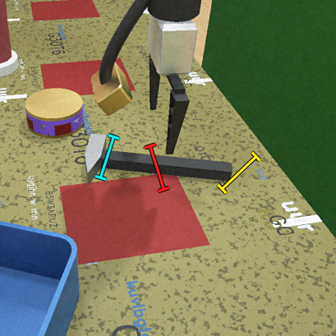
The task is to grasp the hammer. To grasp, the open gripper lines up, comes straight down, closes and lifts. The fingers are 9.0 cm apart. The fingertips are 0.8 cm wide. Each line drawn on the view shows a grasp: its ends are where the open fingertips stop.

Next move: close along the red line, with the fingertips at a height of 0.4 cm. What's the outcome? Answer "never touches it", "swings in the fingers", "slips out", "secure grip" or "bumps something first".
swings in the fingers
